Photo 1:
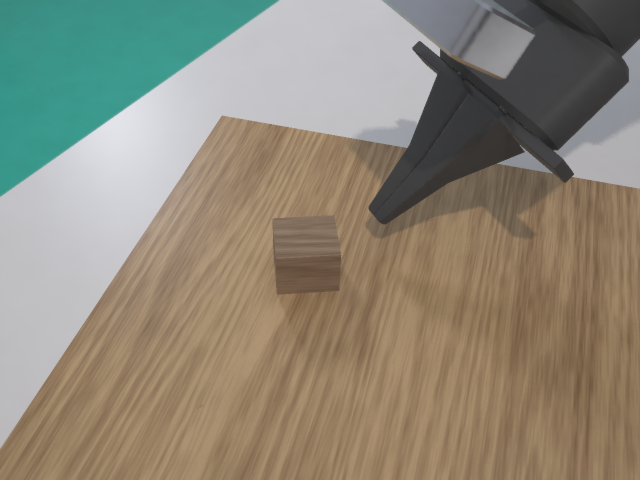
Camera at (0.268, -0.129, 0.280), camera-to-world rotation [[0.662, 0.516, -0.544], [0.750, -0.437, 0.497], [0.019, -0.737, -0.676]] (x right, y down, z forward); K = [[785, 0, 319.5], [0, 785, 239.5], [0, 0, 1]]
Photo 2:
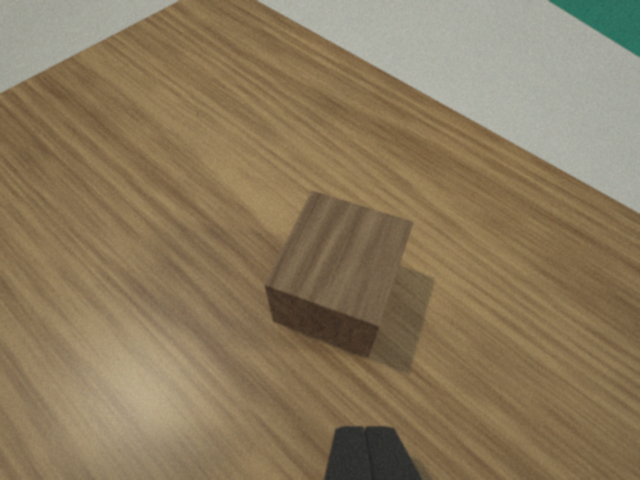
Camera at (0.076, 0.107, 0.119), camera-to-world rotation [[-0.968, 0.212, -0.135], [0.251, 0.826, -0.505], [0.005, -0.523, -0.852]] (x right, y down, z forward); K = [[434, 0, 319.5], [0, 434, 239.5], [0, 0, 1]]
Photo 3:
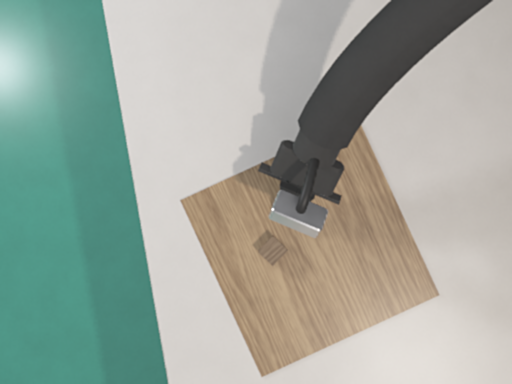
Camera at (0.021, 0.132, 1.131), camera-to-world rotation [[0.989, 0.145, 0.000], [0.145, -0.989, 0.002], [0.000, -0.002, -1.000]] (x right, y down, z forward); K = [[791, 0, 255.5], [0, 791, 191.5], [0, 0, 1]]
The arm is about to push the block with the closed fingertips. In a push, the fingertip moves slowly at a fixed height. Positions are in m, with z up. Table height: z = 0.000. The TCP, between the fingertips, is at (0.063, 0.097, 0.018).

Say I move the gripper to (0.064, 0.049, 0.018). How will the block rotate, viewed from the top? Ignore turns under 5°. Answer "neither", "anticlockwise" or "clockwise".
clockwise

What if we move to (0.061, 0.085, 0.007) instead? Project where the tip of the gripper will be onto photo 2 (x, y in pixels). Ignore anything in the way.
(351, 391)

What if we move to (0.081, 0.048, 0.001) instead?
(251, 287)

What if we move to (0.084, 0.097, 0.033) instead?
(260, 454)
